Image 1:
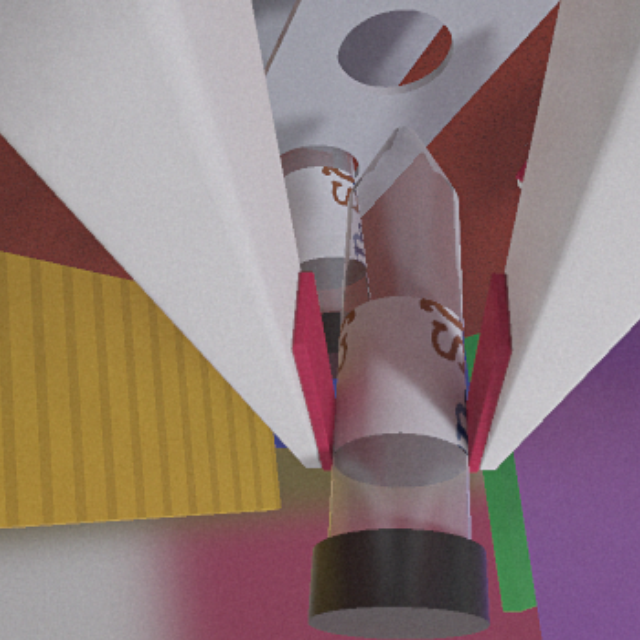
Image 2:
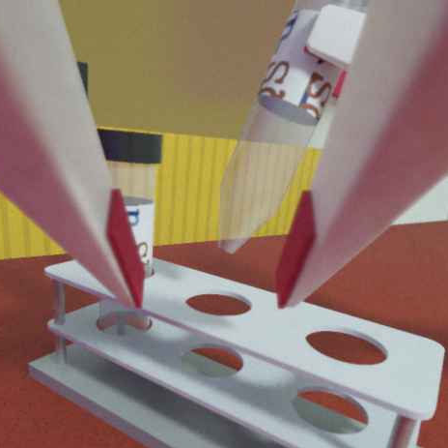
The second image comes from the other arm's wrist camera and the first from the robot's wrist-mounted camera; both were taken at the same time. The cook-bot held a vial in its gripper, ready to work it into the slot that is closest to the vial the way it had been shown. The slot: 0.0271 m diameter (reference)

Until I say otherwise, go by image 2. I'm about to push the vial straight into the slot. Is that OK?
Not yet. Tilt the vial's rear end 17 deg left and 8 deg to the near side, pivoting on its tip. Then push it straight in.
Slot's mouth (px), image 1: [395, 56]
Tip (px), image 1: [403, 137]
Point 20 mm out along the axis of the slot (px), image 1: [406, 135]
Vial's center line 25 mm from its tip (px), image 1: [403, 221]
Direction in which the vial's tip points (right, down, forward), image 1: [0.02, -0.90, 0.43]
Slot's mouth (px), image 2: [218, 301]
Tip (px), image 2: [225, 250]
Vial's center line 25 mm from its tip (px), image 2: [252, 188]
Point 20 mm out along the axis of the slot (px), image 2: [223, 253]
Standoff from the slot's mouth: 20.9 mm
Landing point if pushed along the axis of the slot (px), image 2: [220, 301]
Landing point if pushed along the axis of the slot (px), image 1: [392, 54]
